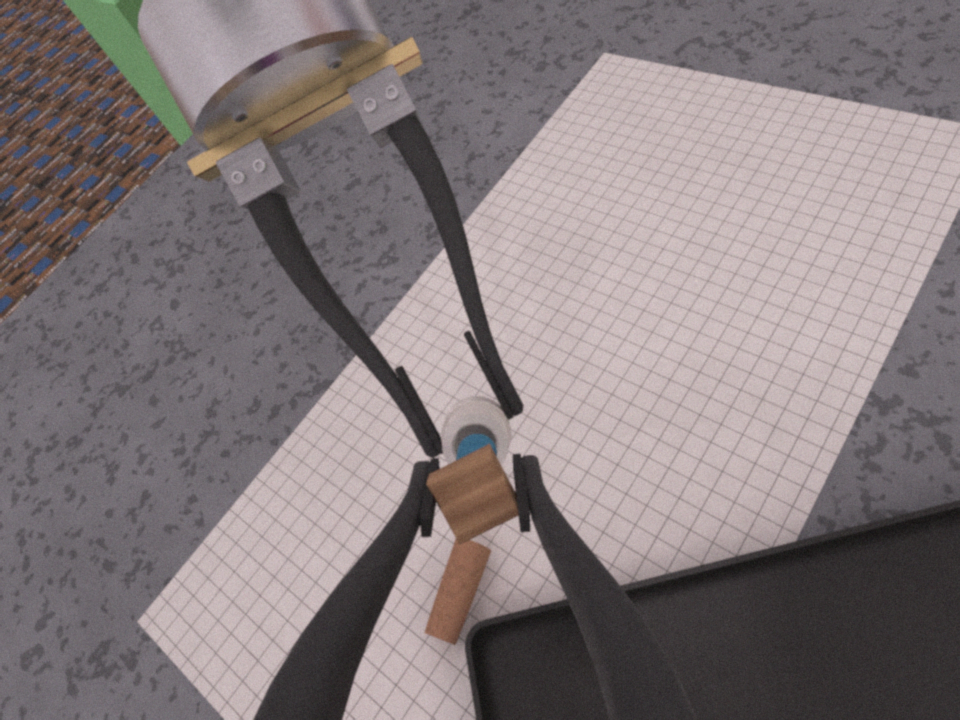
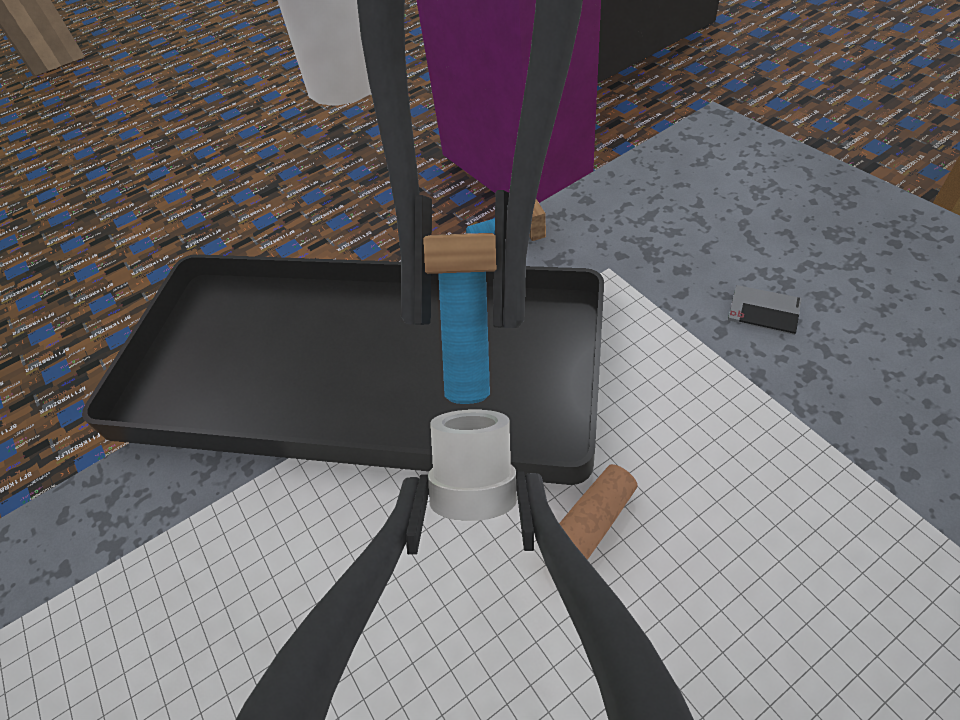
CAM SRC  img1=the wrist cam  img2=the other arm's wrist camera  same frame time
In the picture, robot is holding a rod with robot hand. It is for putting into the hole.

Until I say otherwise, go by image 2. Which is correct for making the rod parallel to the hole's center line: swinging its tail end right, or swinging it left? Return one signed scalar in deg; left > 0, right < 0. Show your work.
Tip at [467, 398]
30 mm back along its center line: [462, 290]
If it were straight, that would be at [462, 290]
The difference has a component of 0.1 px right
At about 3.76 px/mm, that's 0.1 / 3.76 = 0.0 mm
Its tail end leans asin(0.0 / 30) = 0° that way
=> 0
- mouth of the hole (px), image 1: [475, 446]
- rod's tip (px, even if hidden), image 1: [477, 452]
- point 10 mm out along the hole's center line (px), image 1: [474, 454]
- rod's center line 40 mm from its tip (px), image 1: [474, 493]
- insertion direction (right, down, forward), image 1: [0.01, -0.12, 0.99]
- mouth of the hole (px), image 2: [469, 420]
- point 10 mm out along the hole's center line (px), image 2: [468, 386]
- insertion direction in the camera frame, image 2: [0.04, 0.98, 0.21]
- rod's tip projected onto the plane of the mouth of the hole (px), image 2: [468, 420]
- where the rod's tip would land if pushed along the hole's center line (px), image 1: [477, 447]
